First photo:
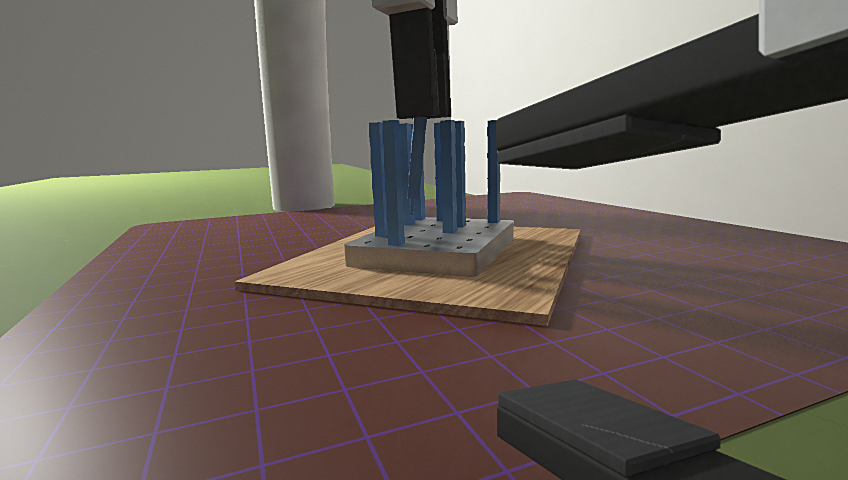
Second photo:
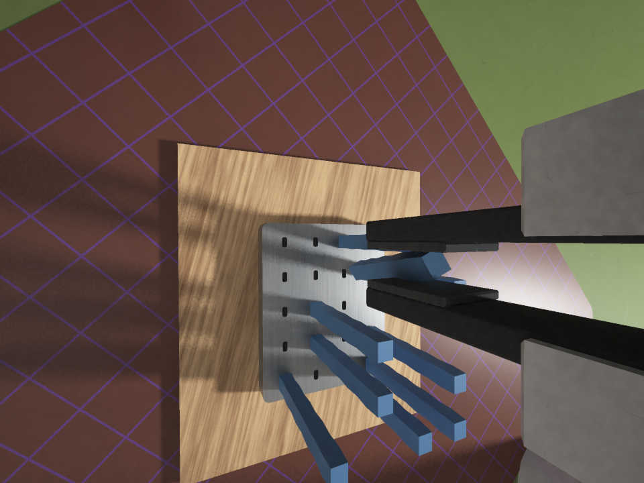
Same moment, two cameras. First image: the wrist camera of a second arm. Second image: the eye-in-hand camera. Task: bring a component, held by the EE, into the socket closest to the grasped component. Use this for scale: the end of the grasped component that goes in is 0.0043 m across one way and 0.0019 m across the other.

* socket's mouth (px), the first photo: x=410, y=236
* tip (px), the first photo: x=411, y=213
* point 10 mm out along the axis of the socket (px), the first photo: x=409, y=218
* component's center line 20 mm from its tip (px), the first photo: x=415, y=175
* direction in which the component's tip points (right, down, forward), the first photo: [-0.09, 0.91, 0.40]
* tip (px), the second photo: x=351, y=270
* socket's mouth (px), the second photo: x=344, y=273
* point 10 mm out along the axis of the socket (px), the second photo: x=353, y=275
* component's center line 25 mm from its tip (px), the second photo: x=371, y=269
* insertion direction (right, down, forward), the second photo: [-0.39, -0.01, 0.92]
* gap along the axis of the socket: 13.0 mm
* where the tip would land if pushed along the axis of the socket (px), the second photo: x=339, y=268
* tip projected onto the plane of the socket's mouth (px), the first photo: x=412, y=238
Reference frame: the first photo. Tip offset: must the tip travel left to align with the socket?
yes
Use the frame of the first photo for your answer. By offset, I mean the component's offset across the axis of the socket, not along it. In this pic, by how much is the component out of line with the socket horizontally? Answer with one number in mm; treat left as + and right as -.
-1.1 mm
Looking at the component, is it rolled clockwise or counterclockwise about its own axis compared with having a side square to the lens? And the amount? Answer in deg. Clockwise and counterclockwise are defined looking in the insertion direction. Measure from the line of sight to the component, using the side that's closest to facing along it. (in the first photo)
Can't tell exactly from this view: probably between 31 degrees clockwise and 25 degrees counterclockwise. A closer look or another angle would help.
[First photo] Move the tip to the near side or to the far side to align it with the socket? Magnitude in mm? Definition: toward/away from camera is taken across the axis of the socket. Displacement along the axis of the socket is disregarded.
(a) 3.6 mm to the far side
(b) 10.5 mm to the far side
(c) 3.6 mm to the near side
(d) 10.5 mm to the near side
a
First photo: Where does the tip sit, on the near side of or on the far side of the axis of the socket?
near side
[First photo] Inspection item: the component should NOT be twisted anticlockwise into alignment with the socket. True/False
True
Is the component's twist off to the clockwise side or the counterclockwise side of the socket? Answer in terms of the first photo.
counterclockwise
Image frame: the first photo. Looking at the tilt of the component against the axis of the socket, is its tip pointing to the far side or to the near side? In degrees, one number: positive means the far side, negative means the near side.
12
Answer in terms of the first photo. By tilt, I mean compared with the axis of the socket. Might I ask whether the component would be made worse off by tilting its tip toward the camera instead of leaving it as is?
No
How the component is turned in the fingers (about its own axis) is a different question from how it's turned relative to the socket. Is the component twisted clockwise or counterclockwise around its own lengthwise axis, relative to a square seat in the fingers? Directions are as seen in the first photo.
counterclockwise
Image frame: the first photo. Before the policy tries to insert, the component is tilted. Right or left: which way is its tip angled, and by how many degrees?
Left, 7 degrees
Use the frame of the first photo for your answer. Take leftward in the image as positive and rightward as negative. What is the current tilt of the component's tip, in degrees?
7°
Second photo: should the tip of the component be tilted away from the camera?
no
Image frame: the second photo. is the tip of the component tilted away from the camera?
yes
